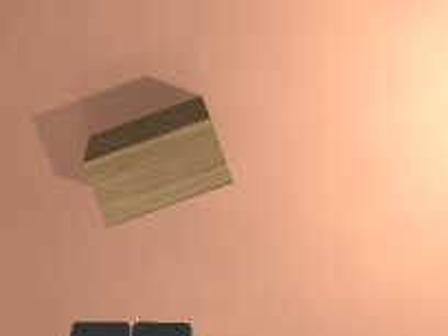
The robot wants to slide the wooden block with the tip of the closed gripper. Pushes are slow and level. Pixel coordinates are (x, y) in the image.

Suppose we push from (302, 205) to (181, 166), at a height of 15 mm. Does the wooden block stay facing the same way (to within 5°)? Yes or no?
No
